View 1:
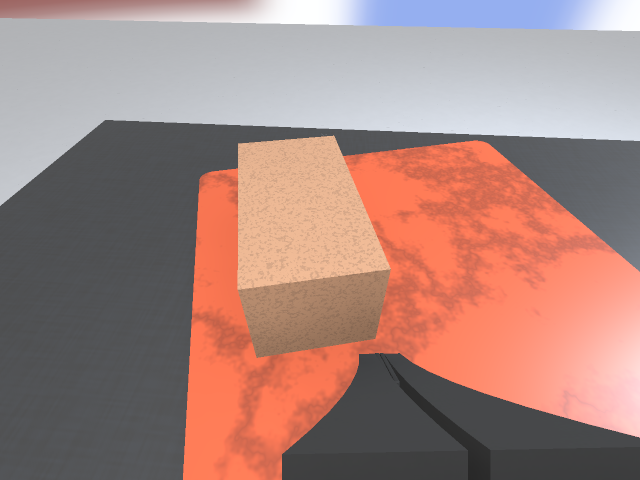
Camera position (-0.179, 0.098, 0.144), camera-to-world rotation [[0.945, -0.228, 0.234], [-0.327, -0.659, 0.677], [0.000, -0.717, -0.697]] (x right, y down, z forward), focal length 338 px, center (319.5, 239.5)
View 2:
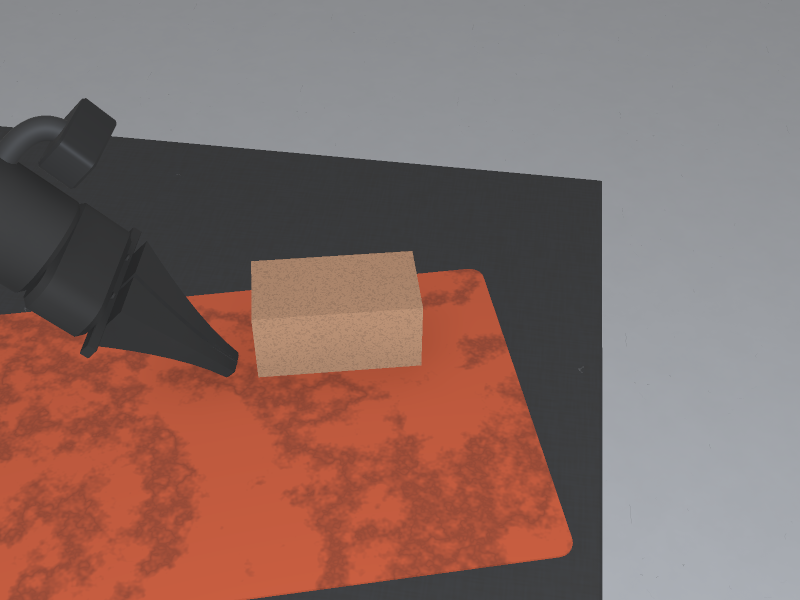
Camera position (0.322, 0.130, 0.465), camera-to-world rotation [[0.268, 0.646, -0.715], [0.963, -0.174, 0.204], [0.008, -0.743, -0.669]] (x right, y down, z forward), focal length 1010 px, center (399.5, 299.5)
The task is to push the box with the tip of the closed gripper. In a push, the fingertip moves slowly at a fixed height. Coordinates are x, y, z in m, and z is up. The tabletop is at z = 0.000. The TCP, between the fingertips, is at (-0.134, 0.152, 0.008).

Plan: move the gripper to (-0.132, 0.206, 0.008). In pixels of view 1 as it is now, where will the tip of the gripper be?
(336, 269)

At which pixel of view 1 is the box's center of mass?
(300, 232)

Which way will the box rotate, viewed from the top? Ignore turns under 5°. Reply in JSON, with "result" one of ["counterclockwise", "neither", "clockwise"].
{"result": "counterclockwise"}

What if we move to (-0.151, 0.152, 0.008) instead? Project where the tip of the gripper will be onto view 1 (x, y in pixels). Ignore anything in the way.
(339, 375)

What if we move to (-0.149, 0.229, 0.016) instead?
(292, 236)

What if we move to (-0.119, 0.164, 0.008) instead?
(397, 328)

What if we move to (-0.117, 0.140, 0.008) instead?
(430, 375)
